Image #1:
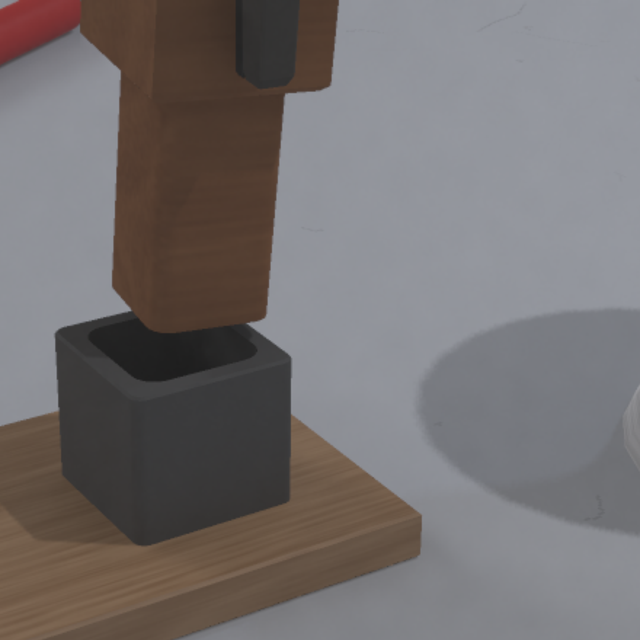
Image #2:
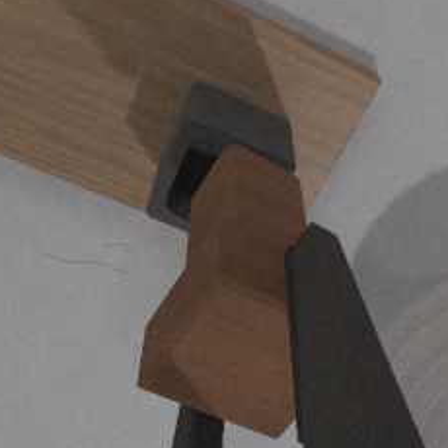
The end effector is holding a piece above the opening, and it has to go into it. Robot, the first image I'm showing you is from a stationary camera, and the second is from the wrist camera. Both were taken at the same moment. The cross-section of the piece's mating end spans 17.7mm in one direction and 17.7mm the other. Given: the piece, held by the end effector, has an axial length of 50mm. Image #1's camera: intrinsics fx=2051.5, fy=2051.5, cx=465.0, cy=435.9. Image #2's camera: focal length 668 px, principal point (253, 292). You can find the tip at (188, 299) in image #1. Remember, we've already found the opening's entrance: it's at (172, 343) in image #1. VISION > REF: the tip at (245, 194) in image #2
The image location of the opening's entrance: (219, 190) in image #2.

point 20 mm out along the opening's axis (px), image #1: (169, 208)
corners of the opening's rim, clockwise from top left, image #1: (78, 332), (198, 303), (267, 354), (143, 386)
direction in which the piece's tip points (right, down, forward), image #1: [-0.12, 0.86, 0.49]
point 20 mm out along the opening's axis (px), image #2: (214, 238)
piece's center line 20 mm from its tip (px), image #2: (247, 251)
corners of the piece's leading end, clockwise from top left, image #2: (229, 139), (305, 181), (259, 244), (186, 208)
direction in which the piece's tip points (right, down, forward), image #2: [-0.02, -0.62, 0.78]
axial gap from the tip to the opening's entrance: 4 mm
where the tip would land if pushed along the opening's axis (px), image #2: (245, 185)
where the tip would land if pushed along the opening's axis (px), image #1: (189, 326)
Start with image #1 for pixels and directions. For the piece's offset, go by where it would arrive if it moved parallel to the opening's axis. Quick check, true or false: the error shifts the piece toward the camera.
False
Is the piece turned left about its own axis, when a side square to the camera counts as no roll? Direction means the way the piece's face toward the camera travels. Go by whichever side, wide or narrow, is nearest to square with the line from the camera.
no
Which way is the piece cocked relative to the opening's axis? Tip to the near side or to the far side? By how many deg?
1° to the far side
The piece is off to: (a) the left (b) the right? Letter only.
b
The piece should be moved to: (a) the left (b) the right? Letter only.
a
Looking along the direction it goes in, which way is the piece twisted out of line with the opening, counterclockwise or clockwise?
It's twisted 6° clockwise out of line.
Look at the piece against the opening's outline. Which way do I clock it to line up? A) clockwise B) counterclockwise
B
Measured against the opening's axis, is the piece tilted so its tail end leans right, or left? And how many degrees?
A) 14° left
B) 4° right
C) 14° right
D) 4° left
B
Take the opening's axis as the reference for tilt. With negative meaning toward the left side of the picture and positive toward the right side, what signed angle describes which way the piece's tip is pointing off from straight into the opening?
-4°
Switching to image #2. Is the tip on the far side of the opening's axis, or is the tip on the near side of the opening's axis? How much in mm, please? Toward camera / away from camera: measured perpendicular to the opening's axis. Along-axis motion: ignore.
1 mm to the near side
